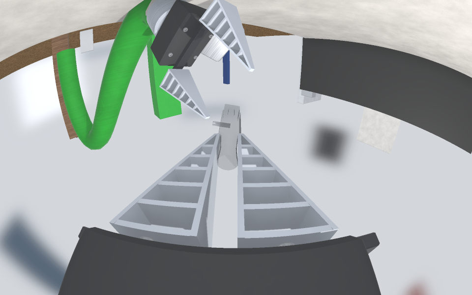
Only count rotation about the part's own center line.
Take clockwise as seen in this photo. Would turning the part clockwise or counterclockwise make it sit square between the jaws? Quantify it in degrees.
10 deg counterclockwise

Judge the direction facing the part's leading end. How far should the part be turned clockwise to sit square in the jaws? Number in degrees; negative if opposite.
10
